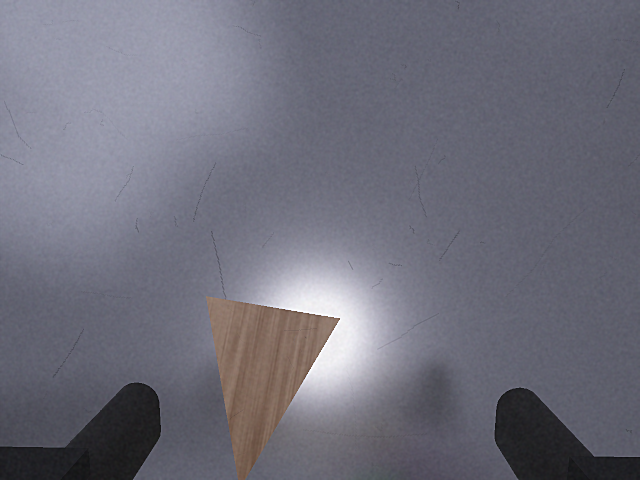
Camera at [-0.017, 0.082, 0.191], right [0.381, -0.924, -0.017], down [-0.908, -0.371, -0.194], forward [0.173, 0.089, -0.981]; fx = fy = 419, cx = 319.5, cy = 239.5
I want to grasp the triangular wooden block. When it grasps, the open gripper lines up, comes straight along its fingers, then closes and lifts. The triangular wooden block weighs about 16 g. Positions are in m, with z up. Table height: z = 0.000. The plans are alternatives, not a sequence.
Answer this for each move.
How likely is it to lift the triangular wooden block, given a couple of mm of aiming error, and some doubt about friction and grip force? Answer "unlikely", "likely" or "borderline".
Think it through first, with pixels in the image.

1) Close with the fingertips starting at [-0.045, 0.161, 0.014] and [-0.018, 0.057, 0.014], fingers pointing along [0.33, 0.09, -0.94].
Open fingertips: [127, 313] and [382, 349]
Their height above the table: 0.014 m
Way in: clear.
The fingers overlap it by 0.003 m from their tips.
They meet a corner or a slope.
That's too steep for friction to hold.
Answer: unlikely

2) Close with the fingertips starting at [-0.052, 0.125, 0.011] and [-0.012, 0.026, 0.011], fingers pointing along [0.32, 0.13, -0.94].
Open fingertips: [198, 361] and [457, 365]
Their height above the table: 0.011 m
Way in: clear.
The fingers overlap it by 0.007 m from their tips.
They meet a corner or a slope.
That's too steep for friction to hold.
Answer: unlikely
